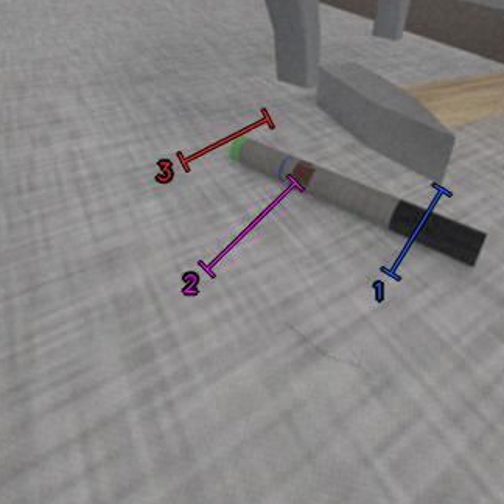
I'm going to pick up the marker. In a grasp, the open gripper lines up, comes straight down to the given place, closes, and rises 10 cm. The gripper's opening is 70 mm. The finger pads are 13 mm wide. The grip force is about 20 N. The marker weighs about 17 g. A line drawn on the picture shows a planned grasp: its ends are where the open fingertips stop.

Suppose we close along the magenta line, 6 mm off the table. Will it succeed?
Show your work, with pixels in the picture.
Open fingertips: (206, 269) and (295, 182)
Way in: a finger hits the marker at (290, 158).
Answer: No
